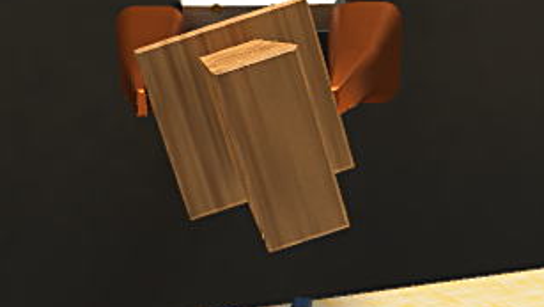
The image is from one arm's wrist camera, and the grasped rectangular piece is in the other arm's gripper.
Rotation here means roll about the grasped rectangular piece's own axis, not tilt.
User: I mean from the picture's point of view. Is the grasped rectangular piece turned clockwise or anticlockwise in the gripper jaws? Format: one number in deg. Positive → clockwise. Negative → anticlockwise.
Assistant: -16
